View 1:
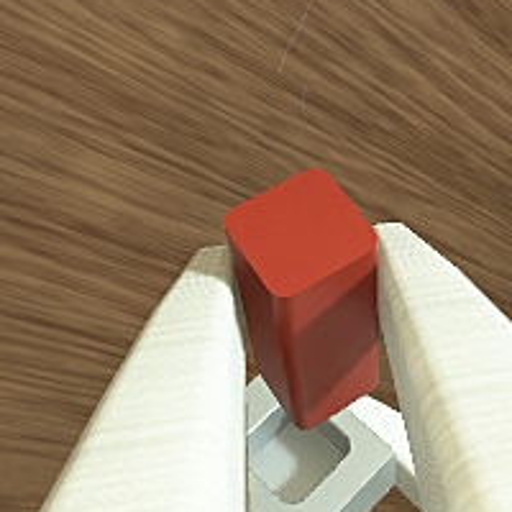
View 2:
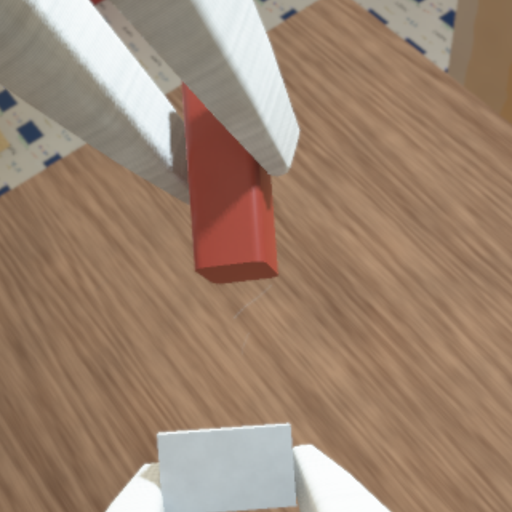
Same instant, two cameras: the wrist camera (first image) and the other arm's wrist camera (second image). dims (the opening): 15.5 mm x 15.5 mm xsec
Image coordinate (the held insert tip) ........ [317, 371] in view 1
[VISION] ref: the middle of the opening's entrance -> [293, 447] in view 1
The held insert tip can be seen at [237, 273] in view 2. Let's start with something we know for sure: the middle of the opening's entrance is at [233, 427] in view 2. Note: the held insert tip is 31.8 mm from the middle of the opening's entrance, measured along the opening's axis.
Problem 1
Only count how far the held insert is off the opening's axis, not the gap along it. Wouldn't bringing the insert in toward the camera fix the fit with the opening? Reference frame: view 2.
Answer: No

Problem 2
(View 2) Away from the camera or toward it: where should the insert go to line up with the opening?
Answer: Away from it

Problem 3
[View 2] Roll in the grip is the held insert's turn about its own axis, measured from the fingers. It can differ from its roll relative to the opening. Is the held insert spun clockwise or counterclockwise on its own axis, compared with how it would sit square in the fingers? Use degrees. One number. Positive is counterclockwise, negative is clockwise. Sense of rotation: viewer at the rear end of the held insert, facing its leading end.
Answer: 25

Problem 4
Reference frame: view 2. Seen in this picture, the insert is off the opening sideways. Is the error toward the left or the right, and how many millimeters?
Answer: Toward the right, 3.2 mm
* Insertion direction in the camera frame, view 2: [0.07, 1.00, -0.01]
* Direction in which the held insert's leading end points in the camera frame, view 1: [-0.02, 0.62, 0.78]
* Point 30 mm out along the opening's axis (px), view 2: [223, 288]
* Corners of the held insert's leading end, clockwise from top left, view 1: [250, 359], [332, 311], [385, 382], [300, 436]
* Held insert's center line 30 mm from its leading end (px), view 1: [304, 266]
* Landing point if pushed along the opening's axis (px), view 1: [327, 451]
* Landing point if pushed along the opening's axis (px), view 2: [248, 426]

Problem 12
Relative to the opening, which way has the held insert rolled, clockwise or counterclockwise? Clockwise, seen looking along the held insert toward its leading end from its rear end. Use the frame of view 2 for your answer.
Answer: Clockwise
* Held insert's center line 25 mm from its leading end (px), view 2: [229, 153]

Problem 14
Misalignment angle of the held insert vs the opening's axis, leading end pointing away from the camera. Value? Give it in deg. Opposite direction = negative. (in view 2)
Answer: 0
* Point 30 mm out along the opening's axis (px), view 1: [279, 371]
